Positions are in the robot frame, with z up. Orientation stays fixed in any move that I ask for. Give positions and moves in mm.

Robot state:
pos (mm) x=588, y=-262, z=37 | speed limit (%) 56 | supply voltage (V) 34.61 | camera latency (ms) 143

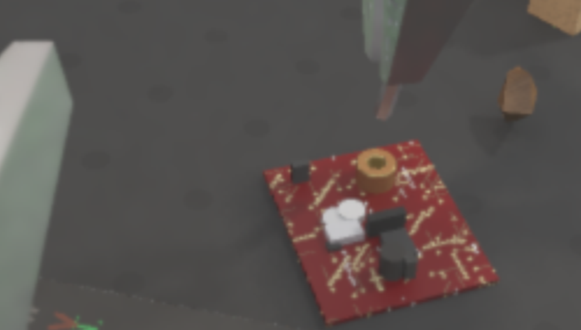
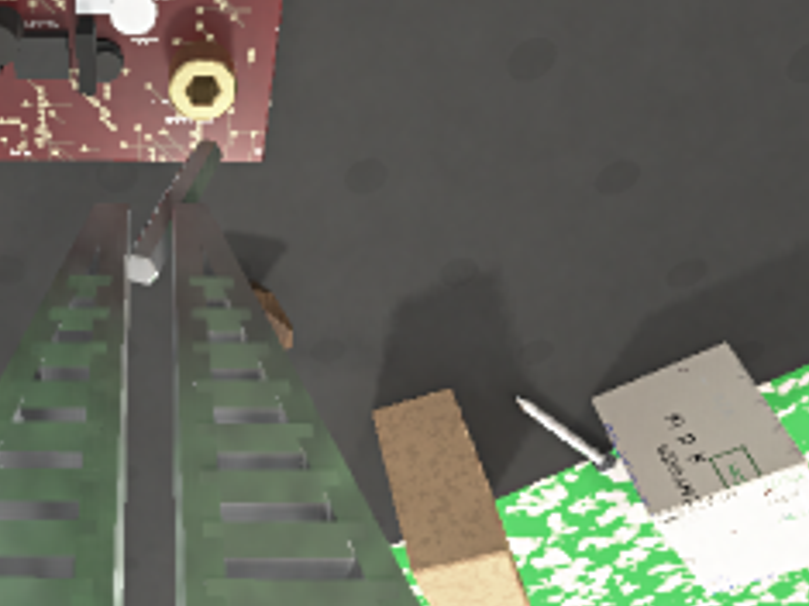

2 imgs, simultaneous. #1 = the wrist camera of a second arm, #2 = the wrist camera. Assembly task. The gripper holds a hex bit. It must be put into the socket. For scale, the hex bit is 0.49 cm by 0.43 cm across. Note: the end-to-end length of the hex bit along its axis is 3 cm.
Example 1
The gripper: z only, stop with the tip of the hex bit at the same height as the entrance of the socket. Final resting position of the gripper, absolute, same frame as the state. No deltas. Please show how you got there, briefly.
Now at x=588, y=-262, z=37
Move by x=0, y=0, z=-18
x: 588 + 0 = 588
y: -262 + 0 = -262
z: 37 - 18 = 19
Answer: x=588, y=-262, z=19
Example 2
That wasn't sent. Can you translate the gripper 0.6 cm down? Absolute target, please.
x=588, y=-262, z=31
